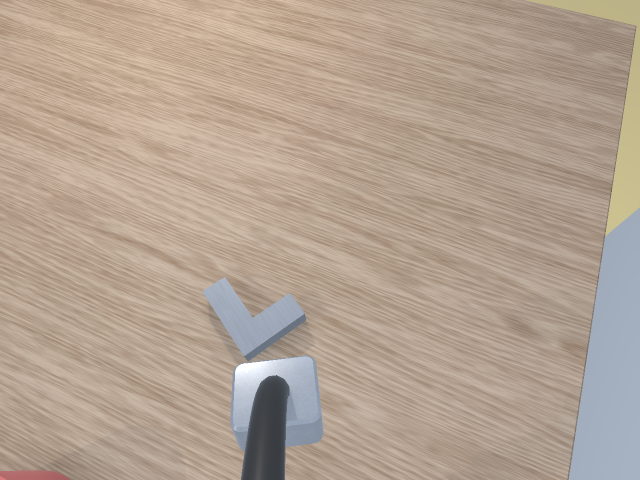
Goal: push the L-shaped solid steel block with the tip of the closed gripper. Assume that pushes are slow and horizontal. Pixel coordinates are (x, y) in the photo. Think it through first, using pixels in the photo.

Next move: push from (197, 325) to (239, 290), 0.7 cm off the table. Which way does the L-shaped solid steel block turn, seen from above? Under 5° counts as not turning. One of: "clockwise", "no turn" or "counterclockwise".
Center of mass: (251, 318)
Looking along the push, its line passes 3.1 cm left of the center of mass.
Pushing on the left turns it clockwise.
Answer: clockwise
